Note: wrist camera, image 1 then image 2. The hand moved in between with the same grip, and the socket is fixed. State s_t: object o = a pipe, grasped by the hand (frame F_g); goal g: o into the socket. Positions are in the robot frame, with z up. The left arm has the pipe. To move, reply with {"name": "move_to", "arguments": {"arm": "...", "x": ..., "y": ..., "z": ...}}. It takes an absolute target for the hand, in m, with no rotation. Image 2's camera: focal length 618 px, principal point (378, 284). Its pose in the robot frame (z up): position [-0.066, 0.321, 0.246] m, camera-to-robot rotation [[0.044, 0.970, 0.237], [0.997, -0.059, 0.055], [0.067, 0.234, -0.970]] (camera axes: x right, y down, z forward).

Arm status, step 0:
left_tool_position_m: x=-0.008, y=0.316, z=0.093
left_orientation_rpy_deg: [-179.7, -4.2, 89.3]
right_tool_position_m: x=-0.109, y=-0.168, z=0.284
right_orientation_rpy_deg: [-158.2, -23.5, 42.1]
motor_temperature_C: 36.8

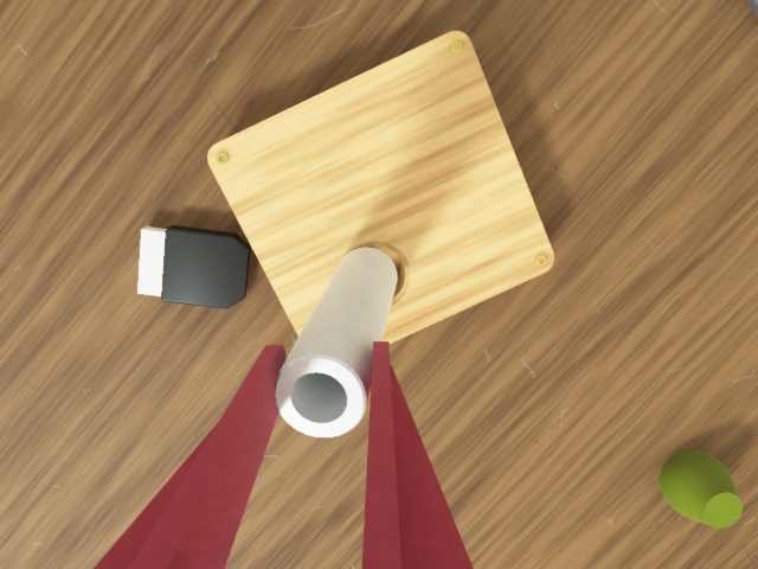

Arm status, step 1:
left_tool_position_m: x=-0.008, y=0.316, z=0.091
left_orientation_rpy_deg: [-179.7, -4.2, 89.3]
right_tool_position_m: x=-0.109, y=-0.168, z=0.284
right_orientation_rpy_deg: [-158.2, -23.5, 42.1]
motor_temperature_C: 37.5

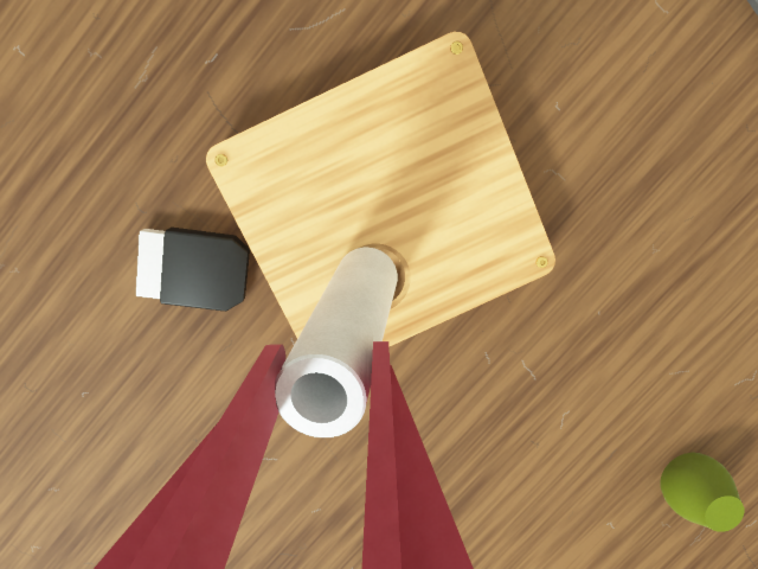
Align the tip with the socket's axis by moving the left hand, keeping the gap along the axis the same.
{"name": "move_to", "arguments": {"arm": "left", "x": -0.006, "y": 0.319, "z": 0.091}}
